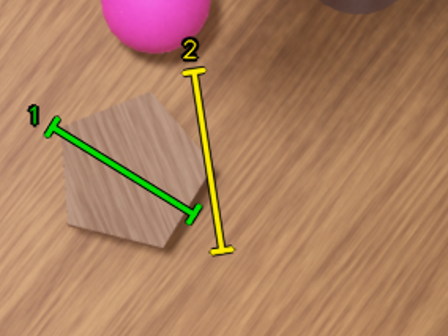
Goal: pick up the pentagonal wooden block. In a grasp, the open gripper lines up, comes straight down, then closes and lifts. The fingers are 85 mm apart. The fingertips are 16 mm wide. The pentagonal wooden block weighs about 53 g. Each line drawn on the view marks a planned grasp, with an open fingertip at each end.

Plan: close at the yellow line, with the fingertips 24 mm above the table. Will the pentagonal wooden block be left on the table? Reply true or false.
true
